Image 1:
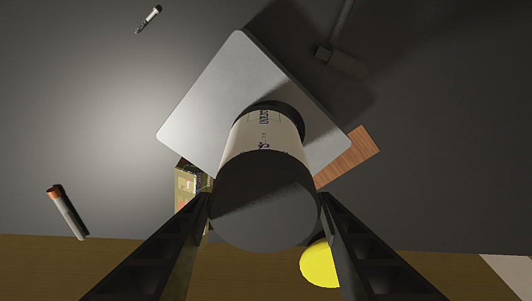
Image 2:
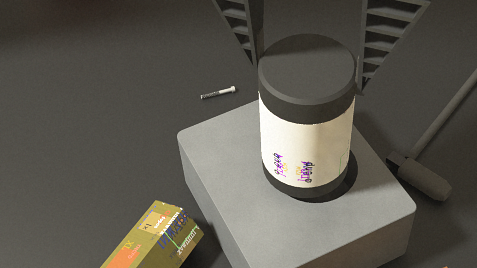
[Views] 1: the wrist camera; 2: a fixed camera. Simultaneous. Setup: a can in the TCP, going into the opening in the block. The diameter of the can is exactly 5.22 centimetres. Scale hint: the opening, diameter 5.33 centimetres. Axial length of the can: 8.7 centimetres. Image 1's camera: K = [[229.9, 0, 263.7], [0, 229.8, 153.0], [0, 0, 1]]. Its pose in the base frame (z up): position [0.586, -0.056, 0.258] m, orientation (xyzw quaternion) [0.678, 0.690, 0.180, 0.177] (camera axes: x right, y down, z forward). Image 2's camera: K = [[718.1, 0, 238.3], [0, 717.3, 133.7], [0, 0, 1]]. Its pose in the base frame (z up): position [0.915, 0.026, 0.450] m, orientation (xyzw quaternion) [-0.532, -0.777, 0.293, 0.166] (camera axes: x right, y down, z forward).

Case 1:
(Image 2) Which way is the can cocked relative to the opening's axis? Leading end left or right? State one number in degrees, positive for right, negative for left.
0
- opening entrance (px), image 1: (271, 133)
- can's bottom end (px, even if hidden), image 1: (264, 136)
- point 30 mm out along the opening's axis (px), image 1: (272, 151)
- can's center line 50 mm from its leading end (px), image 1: (264, 172)
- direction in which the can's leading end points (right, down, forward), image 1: [0.00, -0.49, 0.87]
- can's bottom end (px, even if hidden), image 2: (304, 164)
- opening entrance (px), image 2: (314, 167)
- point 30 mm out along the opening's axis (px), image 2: (315, 136)
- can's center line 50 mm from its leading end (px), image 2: (306, 111)
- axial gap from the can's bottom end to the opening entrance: 2.0 mm
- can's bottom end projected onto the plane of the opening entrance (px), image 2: (304, 166)
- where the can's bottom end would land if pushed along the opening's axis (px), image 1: (264, 135)
